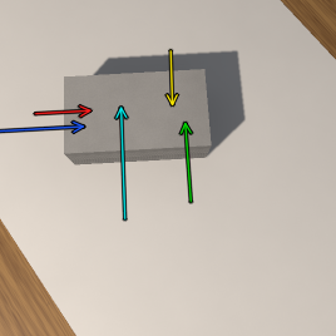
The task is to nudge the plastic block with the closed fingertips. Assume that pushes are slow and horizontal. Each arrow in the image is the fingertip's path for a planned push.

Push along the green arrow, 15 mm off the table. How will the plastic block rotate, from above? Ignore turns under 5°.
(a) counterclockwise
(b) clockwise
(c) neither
a
